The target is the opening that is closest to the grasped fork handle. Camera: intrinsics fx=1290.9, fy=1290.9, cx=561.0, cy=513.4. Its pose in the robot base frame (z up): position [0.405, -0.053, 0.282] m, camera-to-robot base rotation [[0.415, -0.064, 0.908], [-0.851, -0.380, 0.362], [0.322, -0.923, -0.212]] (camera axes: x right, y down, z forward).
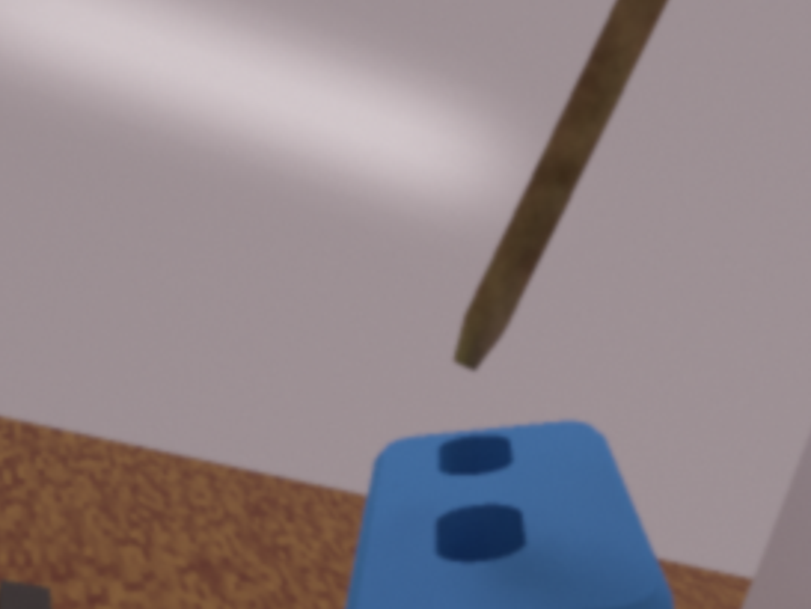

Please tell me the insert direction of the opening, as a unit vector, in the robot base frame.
[0.28, -0.31, -0.91]
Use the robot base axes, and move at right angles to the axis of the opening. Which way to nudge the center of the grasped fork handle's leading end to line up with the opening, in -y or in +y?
-y
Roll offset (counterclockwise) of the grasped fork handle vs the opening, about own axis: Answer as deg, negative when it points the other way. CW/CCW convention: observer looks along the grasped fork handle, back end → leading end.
-7
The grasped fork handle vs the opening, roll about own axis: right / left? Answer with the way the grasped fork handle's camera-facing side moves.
left
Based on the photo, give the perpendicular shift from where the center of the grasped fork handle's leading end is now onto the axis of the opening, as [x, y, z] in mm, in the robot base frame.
[-6.5, -3.7, -0.7]
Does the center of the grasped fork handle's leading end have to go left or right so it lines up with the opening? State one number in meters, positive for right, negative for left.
-0.0005
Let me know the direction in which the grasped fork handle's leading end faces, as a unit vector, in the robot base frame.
[0.00, 0.16, -0.99]
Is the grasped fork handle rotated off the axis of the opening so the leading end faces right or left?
left
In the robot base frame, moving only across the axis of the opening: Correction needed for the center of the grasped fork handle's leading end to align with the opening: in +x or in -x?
-x
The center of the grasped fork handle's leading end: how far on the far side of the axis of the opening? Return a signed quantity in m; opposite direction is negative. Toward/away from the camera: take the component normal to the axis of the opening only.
0.0075
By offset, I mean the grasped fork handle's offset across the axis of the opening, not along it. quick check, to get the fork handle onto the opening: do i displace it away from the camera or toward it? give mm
toward the camera, 7.5 mm
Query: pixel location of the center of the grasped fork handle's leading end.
(467, 360)
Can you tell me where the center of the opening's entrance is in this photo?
(479, 531)
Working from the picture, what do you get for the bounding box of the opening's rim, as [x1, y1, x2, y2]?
[434, 504, 526, 562]
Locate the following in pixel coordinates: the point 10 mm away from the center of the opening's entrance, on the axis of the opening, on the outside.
(466, 413)
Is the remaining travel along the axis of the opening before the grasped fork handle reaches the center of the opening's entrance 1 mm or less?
no
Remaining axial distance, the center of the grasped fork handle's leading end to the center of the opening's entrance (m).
0.0126 m
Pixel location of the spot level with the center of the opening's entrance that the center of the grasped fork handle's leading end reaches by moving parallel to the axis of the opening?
(482, 502)
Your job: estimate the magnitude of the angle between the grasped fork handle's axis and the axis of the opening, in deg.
32 degrees
